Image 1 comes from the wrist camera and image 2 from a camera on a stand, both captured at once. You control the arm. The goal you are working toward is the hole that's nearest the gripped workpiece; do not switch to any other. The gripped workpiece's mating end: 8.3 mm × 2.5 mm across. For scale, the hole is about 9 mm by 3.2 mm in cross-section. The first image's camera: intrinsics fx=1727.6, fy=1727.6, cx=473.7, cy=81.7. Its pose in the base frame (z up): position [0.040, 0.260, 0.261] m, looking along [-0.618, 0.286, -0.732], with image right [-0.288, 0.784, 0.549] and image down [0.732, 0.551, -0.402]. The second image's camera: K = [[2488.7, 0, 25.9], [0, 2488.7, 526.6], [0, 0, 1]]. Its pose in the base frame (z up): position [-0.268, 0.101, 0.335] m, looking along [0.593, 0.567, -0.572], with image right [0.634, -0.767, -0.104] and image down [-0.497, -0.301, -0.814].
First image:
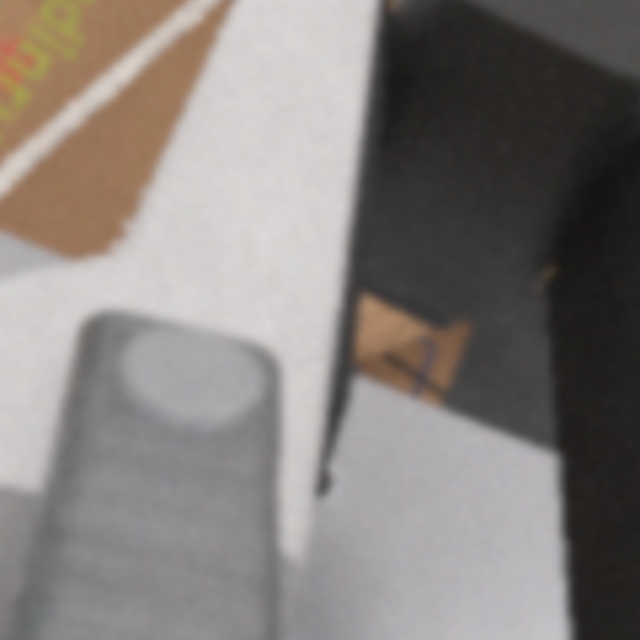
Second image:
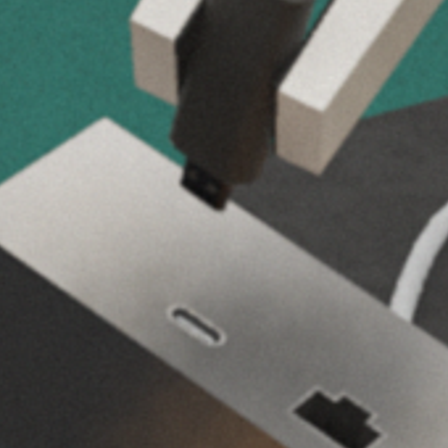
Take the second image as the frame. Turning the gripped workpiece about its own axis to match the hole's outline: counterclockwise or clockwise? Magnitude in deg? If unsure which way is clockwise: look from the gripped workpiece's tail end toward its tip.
Counterclockwise, 3.7°
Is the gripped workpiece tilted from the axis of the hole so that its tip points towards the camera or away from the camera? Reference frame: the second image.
Towards
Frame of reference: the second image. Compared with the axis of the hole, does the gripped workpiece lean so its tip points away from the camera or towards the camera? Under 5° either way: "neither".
neither
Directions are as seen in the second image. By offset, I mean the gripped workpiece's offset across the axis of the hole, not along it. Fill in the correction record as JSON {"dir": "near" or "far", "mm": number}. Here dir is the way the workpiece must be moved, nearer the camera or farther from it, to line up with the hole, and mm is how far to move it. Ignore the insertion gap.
{"dir": "far", "mm": 1}
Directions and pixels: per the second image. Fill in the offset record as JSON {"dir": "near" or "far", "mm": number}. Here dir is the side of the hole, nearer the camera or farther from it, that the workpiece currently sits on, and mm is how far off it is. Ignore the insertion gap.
{"dir": "near", "mm": 1}
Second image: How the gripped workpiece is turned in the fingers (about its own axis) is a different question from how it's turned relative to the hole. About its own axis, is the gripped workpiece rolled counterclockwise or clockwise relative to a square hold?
Clockwise
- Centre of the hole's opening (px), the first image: (277, 466)
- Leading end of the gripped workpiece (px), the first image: (400, 297)
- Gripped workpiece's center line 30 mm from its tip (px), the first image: (522, 60)
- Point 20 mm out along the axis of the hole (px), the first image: (322, 349)
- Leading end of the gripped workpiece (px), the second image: (202, 197)
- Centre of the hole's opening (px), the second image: (196, 325)
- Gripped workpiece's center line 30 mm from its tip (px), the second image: (254, 19)
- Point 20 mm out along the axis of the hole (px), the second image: (227, 226)
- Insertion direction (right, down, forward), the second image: [-0.17, 0.66, 0.73]
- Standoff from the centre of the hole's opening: 25 mm
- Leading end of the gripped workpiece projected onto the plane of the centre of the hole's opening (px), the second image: (164, 322)
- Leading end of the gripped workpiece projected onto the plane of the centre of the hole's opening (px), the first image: (335, 446)
